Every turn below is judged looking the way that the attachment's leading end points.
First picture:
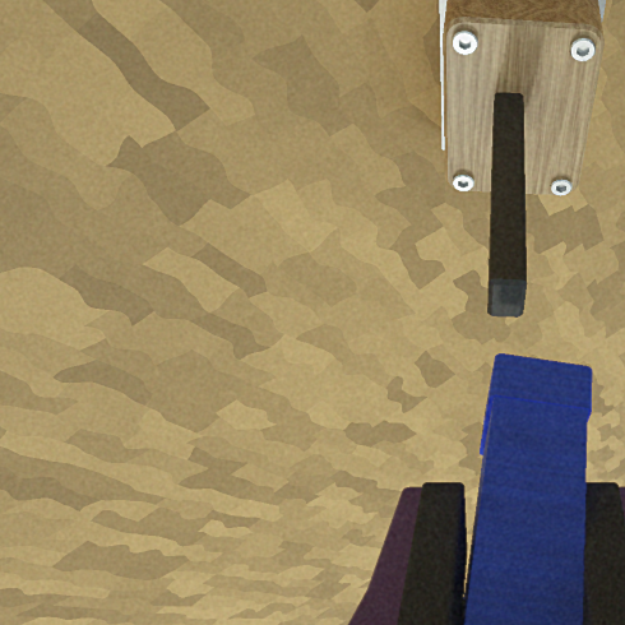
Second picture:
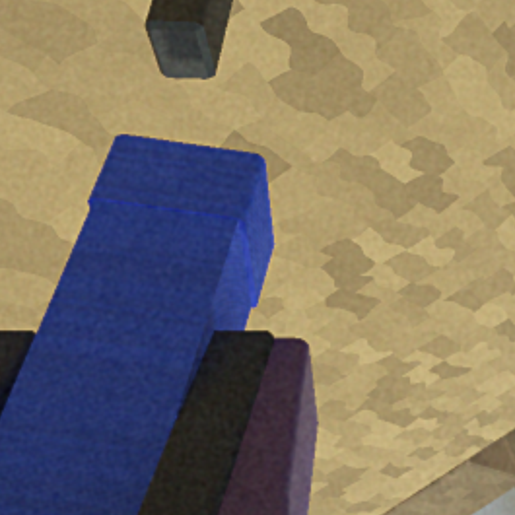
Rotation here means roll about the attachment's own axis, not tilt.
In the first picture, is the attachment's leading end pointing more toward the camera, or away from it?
away
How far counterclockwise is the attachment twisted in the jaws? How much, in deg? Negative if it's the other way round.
-7
